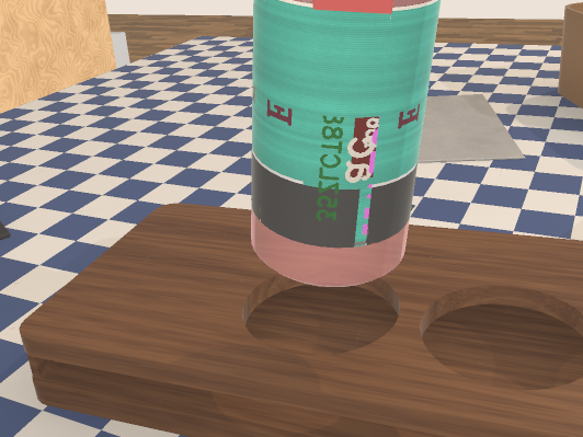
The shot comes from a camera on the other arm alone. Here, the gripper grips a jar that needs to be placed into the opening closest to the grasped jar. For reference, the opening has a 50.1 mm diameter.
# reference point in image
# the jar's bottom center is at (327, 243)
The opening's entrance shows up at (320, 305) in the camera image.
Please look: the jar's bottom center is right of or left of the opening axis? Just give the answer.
Right
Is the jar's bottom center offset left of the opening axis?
No
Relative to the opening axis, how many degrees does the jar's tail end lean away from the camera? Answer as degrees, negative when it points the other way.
-6
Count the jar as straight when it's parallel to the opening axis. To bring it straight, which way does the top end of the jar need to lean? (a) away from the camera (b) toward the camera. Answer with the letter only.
a
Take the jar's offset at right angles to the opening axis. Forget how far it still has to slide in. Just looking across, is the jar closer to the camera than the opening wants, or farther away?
closer
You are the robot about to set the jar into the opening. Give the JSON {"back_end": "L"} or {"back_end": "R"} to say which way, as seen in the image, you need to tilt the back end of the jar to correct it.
{"back_end": "L"}
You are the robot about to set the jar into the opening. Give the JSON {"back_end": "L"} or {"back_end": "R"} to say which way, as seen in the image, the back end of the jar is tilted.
{"back_end": "R"}
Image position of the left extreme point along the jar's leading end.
(258, 241)
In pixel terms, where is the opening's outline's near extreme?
(322, 355)
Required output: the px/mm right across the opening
3.1
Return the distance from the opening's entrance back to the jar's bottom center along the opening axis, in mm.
29.3
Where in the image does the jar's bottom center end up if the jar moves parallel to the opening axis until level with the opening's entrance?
(332, 329)
